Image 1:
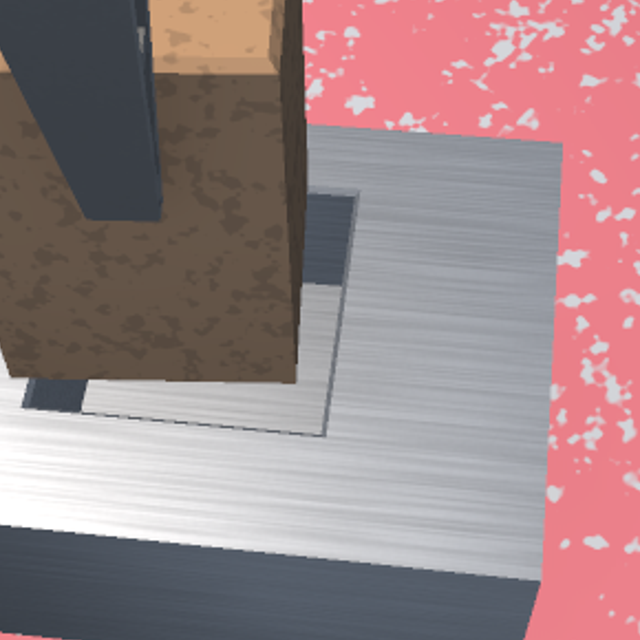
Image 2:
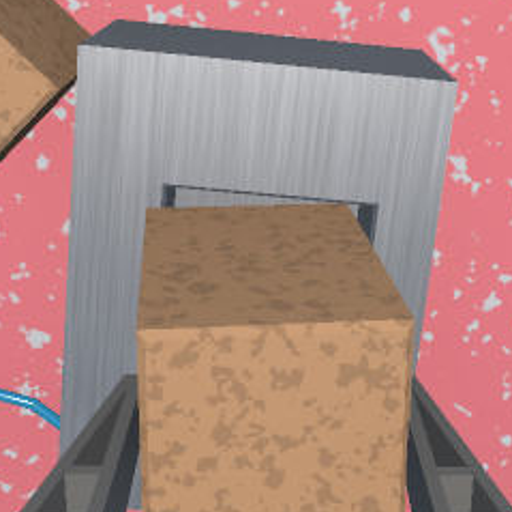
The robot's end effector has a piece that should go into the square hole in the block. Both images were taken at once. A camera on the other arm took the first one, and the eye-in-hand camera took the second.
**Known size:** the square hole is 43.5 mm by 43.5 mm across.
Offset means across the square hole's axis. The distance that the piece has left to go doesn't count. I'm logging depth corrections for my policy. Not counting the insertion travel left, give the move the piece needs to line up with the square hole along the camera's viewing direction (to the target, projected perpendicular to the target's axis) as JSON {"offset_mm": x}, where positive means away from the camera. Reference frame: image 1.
{"offset_mm": 2}
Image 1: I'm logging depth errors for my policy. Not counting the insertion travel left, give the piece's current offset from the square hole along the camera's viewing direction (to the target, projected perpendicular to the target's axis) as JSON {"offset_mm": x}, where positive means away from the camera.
{"offset_mm": -2}
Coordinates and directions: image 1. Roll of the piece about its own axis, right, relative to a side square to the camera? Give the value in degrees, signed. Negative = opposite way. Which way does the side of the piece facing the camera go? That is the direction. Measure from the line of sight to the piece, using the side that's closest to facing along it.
-13
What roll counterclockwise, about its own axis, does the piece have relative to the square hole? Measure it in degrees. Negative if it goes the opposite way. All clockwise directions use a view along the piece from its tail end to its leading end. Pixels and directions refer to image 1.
+5
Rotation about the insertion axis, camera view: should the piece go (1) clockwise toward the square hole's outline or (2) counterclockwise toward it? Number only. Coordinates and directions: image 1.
1
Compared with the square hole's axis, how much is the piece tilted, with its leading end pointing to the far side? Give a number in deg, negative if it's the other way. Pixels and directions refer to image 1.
-5
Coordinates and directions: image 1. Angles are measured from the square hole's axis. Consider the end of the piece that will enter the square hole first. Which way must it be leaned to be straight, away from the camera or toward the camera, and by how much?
Away from the camera, 5°
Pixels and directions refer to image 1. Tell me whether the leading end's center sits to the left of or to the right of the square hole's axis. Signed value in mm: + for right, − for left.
-4
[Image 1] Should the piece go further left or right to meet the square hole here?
right
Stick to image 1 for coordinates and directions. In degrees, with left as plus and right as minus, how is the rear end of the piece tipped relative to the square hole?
-2°
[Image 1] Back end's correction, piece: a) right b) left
b
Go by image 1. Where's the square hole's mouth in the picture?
(197, 294)
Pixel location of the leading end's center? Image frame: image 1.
(168, 277)
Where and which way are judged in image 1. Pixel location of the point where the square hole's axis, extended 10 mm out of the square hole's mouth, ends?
(190, 255)
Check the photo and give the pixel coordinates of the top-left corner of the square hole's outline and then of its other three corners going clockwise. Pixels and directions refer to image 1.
(88, 172), (354, 193), (320, 432), (27, 403)
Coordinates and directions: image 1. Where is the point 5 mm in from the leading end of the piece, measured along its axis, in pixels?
(164, 254)
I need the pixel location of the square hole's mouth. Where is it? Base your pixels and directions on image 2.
(260, 295)
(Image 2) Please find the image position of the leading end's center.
(247, 296)
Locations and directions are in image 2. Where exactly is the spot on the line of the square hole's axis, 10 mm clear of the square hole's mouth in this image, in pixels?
(260, 314)
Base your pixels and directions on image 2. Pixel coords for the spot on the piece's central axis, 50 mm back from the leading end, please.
(272, 428)
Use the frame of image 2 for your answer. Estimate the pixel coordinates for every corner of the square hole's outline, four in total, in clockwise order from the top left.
(166, 187), (374, 207), (350, 396), (152, 379)
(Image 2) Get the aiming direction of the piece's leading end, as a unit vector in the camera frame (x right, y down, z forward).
[-0.12, -0.25, 0.96]
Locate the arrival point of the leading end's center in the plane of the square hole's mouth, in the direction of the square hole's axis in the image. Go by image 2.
(248, 281)
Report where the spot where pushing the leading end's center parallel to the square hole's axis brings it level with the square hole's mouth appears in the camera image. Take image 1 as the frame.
(175, 308)
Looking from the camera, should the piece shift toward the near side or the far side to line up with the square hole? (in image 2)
Far side
